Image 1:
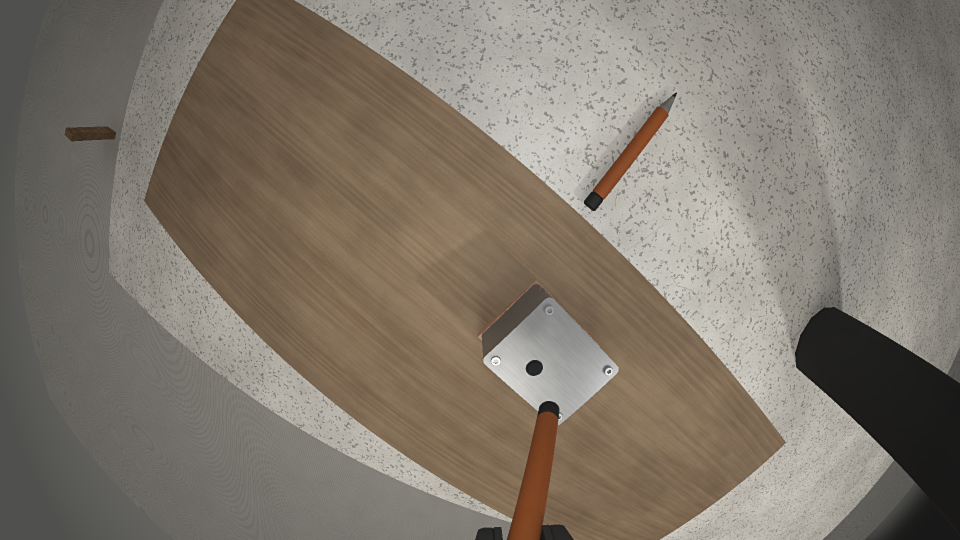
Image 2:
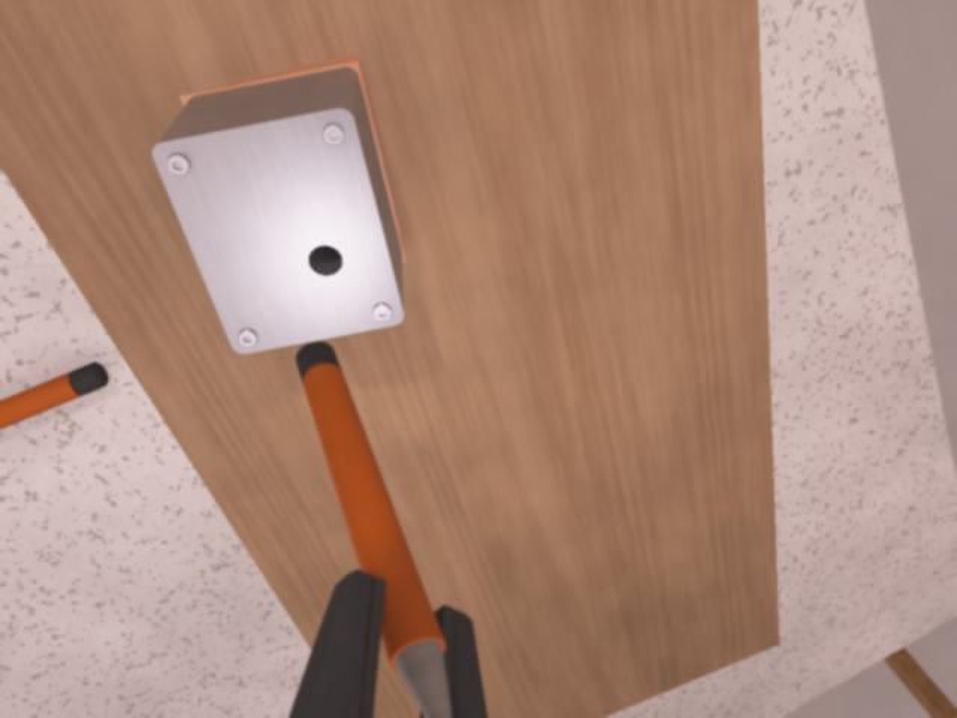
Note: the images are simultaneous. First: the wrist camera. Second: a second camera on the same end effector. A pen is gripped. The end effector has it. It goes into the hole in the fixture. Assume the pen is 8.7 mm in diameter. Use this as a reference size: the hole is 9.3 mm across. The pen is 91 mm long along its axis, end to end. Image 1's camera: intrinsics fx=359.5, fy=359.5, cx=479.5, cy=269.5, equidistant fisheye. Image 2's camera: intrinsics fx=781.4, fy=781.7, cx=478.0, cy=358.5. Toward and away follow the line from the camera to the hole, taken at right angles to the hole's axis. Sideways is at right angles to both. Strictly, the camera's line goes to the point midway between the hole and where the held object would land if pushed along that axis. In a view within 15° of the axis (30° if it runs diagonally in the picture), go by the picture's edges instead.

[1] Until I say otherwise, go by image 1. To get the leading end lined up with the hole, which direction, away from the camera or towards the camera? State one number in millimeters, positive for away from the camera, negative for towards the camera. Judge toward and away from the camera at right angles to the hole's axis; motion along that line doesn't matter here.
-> 0

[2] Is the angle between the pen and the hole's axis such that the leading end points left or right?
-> Right
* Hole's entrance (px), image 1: (534, 368)
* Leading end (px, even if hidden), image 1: (549, 408)
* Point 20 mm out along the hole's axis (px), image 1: (541, 384)
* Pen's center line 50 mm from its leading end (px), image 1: (533, 495)
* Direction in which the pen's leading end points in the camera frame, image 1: [0.26, -0.21, 0.94]
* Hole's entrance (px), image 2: (325, 260)
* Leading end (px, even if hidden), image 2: (314, 354)
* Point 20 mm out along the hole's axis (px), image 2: (320, 298)
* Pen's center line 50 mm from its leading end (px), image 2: (374, 528)
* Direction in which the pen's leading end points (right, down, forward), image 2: [-0.36, -0.60, 0.71]
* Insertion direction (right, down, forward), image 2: [-0.10, -0.56, 0.82]
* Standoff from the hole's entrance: 44 mm
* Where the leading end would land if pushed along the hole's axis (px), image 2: (327, 262)
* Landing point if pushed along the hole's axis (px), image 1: (533, 367)

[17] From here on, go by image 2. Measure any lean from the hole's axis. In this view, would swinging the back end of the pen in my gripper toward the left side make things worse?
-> No

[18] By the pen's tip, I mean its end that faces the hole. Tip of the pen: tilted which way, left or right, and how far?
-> 16° to the left
